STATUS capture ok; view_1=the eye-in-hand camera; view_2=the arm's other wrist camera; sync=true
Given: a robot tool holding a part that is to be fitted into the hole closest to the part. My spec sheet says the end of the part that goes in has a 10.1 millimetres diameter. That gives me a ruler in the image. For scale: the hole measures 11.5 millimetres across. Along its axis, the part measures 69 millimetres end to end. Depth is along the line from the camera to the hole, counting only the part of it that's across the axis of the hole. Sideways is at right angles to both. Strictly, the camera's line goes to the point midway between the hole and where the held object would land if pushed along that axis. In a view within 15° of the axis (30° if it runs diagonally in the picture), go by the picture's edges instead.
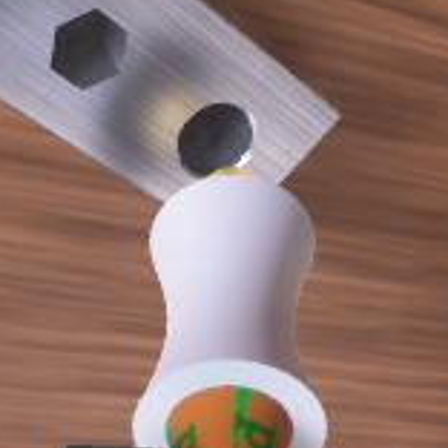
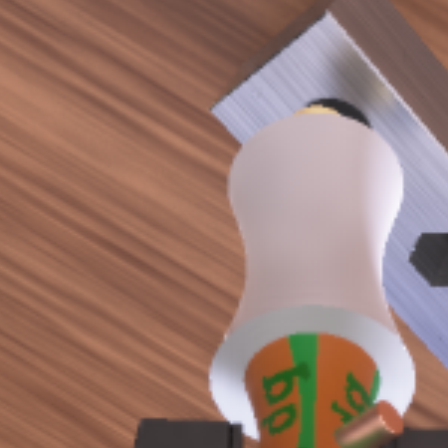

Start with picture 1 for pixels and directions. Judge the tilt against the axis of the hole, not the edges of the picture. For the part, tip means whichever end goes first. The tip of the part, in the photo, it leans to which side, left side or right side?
right
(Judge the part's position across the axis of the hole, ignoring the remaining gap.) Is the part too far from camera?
Yes
